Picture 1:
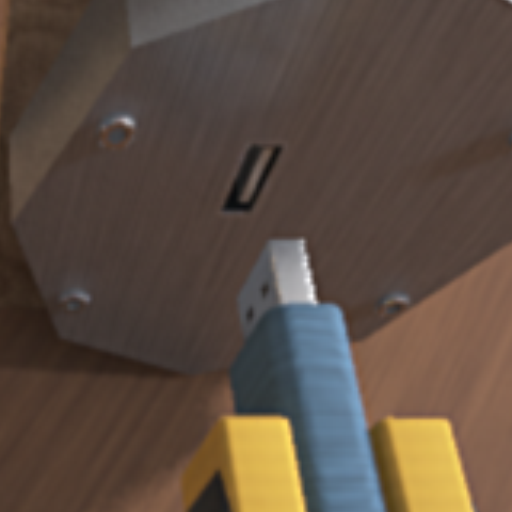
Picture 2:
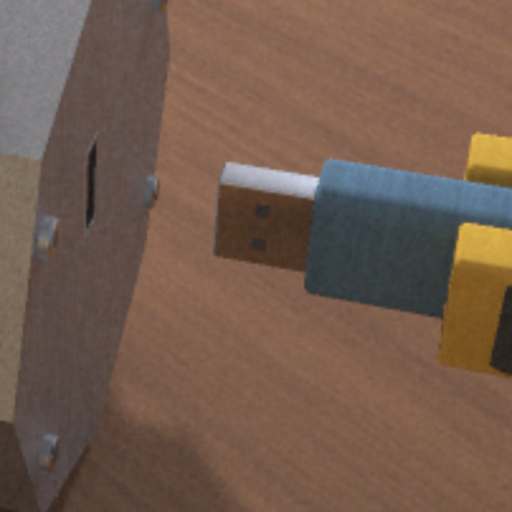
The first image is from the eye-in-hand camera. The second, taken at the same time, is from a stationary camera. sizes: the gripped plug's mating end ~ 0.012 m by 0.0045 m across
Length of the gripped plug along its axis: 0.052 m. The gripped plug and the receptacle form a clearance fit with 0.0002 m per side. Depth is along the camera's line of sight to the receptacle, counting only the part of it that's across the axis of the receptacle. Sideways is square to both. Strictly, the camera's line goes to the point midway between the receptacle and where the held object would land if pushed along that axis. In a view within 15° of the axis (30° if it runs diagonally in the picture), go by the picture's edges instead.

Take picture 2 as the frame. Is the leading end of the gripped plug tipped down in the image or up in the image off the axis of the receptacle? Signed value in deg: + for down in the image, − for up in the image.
0

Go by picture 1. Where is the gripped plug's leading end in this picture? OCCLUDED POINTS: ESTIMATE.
(267, 269)

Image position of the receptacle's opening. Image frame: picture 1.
(250, 179)

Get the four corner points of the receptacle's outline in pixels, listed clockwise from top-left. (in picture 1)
(249, 144), (284, 144), (250, 212), (219, 211)

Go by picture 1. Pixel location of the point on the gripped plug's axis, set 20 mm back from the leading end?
(290, 392)

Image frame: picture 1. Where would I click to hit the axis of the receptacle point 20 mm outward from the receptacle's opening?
(270, 289)

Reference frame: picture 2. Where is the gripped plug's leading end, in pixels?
(218, 209)

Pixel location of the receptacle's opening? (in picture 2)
(90, 187)

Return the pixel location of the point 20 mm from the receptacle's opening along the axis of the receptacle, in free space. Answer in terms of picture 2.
(245, 214)

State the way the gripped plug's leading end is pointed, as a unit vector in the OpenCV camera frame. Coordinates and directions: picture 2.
[-0.95, -0.16, 0.25]

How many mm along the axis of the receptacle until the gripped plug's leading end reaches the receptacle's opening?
16.6 mm

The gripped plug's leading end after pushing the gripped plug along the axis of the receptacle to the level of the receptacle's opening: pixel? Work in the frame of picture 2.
(90, 186)

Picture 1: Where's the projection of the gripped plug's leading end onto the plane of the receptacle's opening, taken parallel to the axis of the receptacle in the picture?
(250, 179)
